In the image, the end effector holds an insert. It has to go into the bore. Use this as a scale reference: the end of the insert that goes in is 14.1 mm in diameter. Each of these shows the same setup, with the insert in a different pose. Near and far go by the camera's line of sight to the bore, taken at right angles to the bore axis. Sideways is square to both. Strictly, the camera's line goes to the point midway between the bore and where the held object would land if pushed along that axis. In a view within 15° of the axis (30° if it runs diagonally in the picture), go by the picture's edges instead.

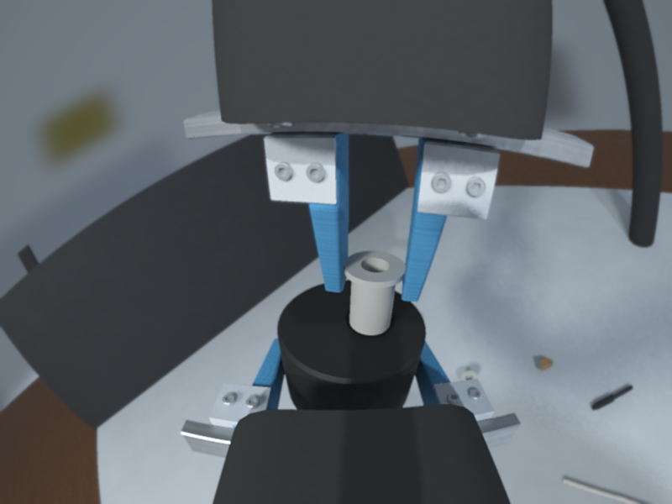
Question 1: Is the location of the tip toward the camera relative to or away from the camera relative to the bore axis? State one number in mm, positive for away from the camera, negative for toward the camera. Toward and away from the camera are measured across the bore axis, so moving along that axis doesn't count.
-3.6
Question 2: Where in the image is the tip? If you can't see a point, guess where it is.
[369, 321]
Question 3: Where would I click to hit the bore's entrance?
[370, 318]

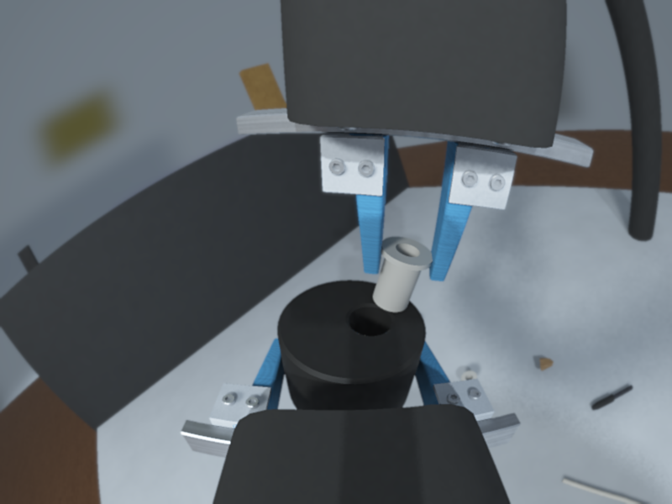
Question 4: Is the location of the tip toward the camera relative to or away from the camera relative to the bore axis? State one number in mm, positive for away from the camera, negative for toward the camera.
10.9
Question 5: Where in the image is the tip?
[390, 299]
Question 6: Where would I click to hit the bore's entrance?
[370, 318]

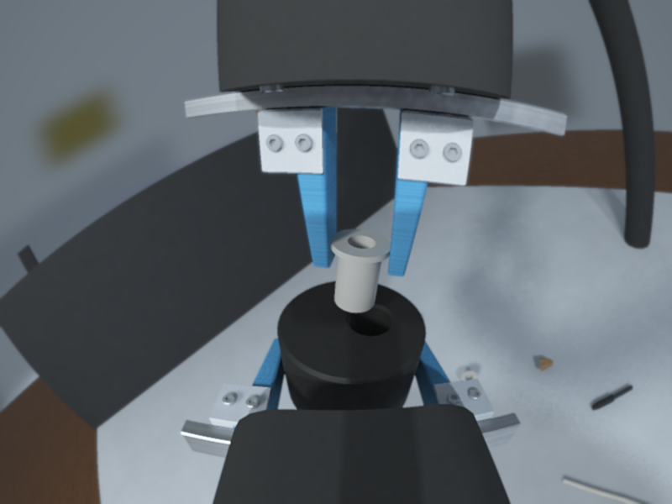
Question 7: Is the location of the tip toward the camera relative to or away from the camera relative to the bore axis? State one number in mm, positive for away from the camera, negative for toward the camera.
1.2
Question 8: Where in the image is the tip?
[354, 299]
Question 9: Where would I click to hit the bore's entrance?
[370, 318]

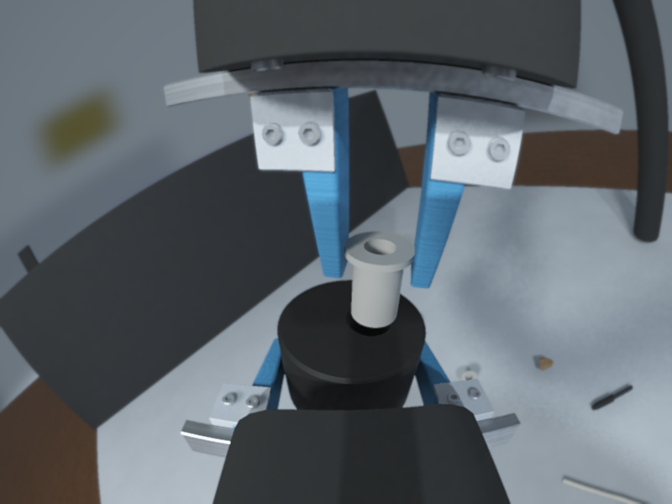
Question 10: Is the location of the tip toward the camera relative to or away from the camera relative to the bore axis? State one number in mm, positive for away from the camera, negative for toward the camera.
-10.3
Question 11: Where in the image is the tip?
[374, 311]
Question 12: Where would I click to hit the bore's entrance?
[370, 318]

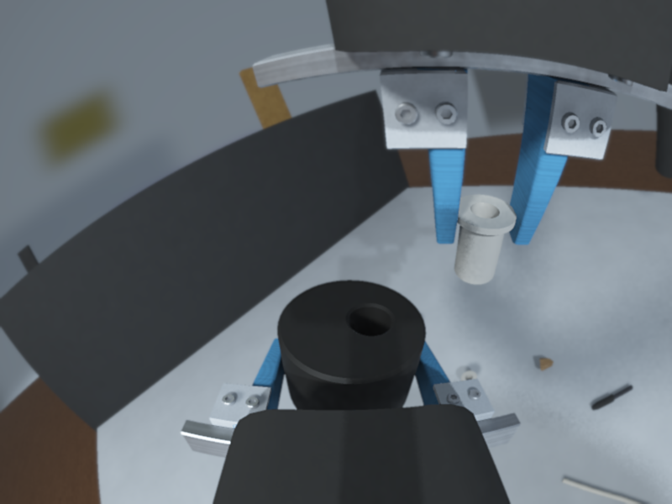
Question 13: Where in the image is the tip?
[474, 269]
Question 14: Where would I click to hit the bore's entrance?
[370, 318]

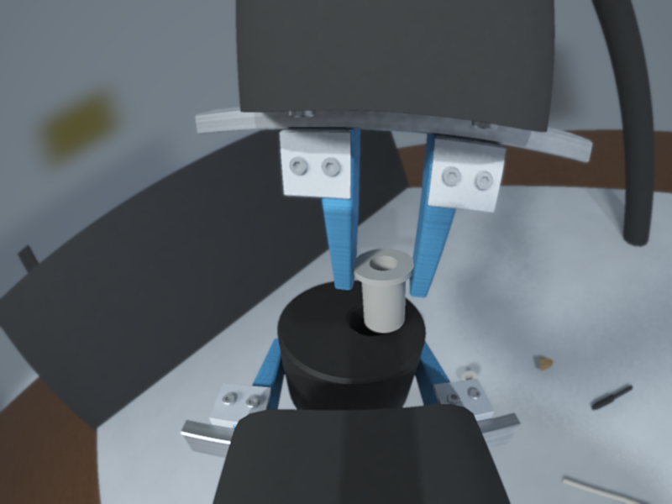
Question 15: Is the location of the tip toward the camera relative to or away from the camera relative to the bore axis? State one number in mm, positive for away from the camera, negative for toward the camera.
-2.1
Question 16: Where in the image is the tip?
[384, 318]
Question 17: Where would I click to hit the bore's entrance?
[370, 318]

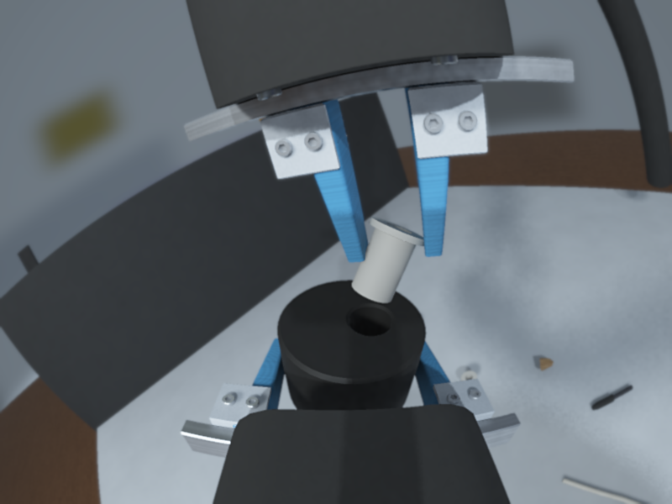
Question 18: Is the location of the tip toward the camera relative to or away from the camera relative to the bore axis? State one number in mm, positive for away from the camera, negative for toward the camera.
-2.1
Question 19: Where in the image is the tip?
[371, 291]
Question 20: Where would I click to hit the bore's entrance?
[370, 318]

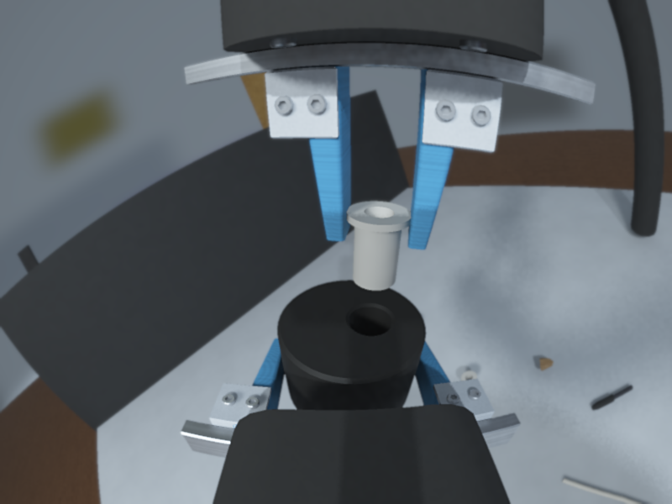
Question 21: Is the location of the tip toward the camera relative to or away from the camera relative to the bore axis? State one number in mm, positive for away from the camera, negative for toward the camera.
0.0
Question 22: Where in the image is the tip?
[374, 277]
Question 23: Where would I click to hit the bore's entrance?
[370, 318]
